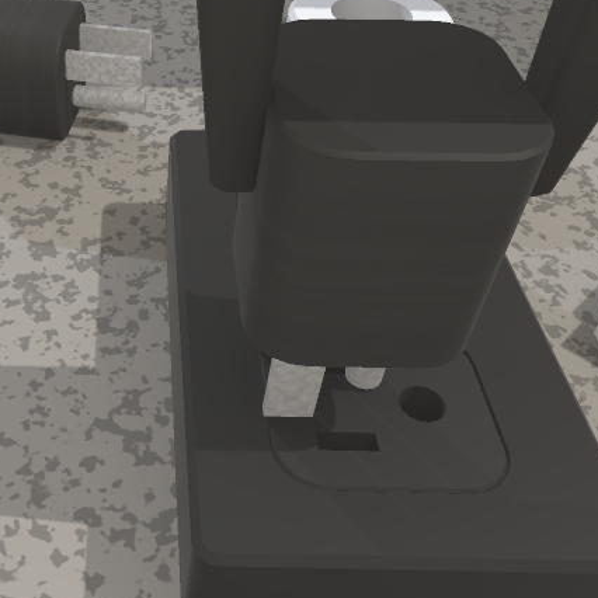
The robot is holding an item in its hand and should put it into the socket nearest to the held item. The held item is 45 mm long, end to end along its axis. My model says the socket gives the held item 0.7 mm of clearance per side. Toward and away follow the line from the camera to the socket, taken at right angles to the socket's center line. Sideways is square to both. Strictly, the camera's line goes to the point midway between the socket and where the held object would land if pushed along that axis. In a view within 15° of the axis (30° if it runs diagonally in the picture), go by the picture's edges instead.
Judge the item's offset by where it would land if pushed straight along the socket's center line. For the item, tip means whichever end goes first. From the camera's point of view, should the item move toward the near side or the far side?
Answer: Toward the near side.
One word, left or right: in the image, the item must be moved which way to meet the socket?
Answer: right
